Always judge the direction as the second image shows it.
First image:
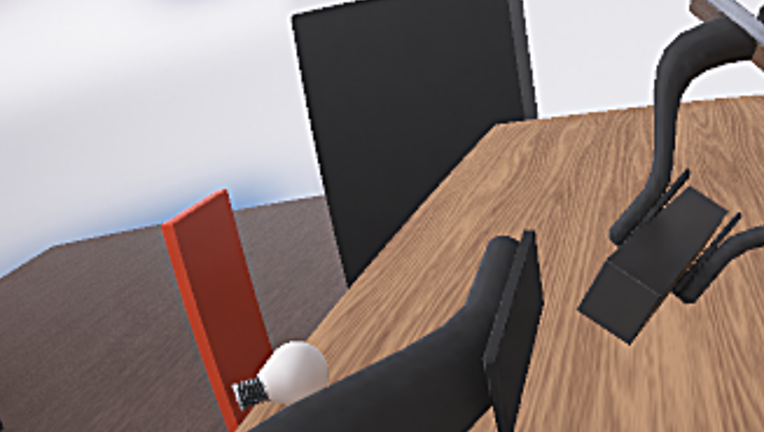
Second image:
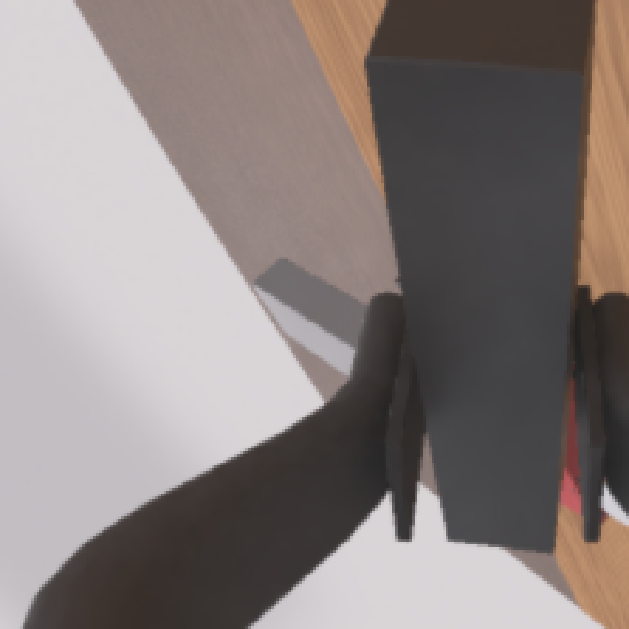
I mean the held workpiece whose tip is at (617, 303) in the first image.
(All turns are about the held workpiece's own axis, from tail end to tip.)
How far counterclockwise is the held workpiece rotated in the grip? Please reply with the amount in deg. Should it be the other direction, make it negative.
-7
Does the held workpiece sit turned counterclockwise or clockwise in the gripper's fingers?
Clockwise
